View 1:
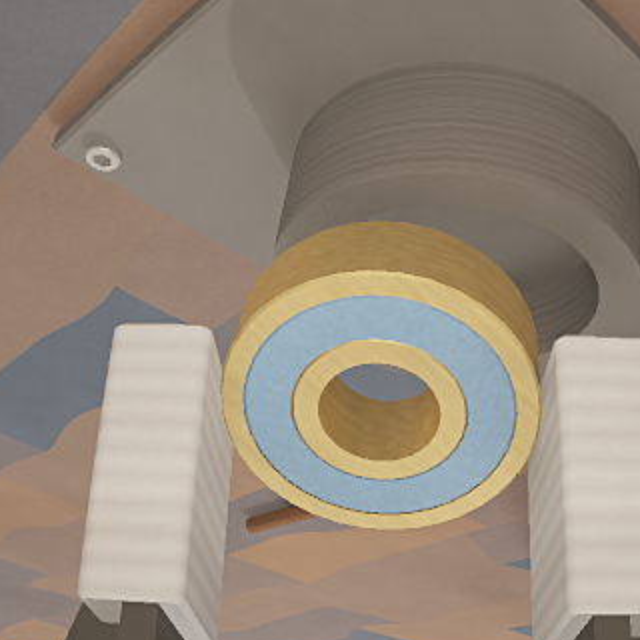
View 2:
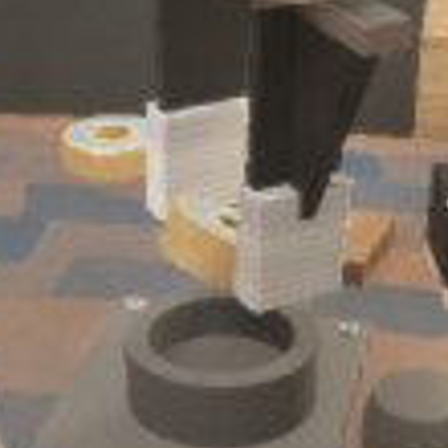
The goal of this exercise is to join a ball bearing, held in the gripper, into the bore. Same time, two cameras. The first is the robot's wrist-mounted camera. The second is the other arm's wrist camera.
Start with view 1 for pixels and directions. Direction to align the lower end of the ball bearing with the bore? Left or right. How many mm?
6.9 mm right
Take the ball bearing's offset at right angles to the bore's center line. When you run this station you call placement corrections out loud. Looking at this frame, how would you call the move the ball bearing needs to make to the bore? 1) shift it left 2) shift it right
2
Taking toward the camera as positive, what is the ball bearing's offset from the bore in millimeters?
4.6 mm
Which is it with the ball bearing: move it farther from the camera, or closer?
Move it farther from the camera, 4.6 mm.
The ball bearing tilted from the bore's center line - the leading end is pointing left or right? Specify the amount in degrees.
0.6° left
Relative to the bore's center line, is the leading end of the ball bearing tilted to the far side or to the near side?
Far side
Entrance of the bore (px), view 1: (456, 293)
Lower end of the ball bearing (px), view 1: (387, 355)
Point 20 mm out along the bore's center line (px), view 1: (441, 449)
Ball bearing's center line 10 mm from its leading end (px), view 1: (379, 412)
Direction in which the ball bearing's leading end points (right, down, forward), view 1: [0.07, -0.63, 0.78]
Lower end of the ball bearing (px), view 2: (224, 269)
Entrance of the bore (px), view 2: (221, 333)
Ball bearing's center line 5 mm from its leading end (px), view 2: (233, 249)
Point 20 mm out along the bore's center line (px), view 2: (221, 253)
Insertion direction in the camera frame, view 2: [-0.04, 0.79, 0.61]
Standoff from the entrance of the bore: 11.8 mm
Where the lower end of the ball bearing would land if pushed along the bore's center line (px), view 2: (224, 315)
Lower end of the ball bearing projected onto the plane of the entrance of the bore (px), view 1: (398, 264)
